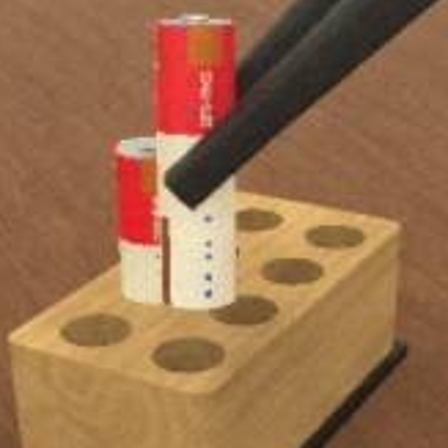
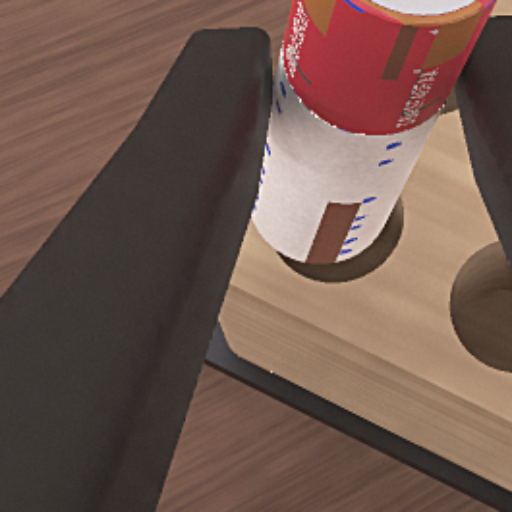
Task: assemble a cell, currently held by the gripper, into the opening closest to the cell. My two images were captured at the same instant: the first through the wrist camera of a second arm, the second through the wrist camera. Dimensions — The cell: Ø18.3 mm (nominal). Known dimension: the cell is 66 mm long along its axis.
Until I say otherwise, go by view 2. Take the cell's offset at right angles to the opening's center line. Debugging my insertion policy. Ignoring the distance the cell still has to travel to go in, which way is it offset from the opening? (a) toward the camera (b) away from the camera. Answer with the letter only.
a
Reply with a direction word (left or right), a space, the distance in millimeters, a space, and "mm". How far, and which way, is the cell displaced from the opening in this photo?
left 2 mm
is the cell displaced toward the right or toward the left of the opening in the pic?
toward the left
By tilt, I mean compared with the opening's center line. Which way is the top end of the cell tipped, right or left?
It's tipped right.
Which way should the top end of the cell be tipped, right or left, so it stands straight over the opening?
It should be tipped left.
